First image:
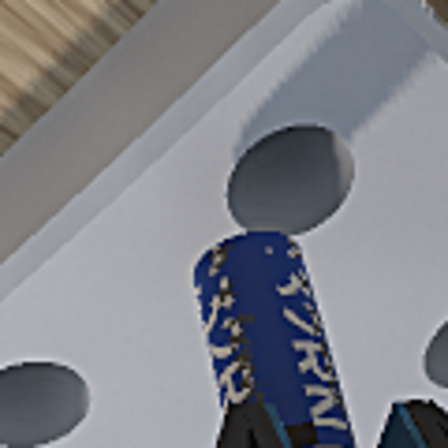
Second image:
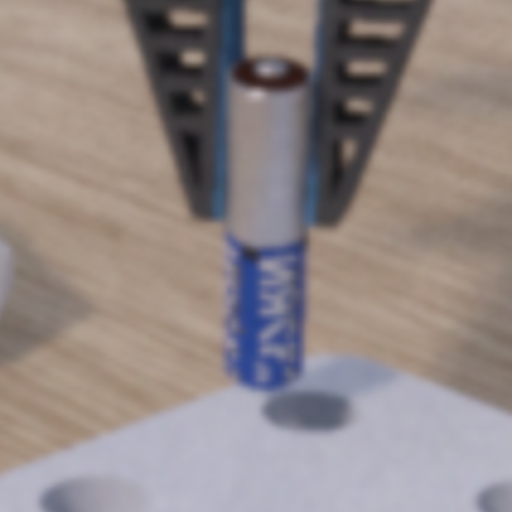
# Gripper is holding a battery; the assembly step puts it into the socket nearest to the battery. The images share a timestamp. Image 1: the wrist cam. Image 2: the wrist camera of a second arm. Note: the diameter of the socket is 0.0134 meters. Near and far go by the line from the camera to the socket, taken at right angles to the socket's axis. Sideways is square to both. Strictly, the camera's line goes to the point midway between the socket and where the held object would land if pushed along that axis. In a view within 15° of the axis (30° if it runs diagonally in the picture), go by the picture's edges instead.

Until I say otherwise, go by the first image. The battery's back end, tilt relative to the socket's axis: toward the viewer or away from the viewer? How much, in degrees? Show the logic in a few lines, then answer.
If it were straight, the battery would be seen about 43° from end-on
It's seen about 56° from end-on
Its back end leans 56 - 43 = 13° away from the viewer, so its tip points toward the viewer
Final answer: 13° away
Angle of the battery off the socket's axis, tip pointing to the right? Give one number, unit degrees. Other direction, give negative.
6
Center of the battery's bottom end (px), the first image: [246, 263]
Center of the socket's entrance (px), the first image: [291, 183]
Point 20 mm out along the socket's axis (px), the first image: [358, 320]
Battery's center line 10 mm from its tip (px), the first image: [269, 353]
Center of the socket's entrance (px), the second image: [310, 411]
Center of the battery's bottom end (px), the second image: [263, 368]
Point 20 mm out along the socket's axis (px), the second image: [316, 270]
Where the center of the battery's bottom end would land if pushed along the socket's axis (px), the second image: [262, 420]
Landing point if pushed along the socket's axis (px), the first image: [226, 215]
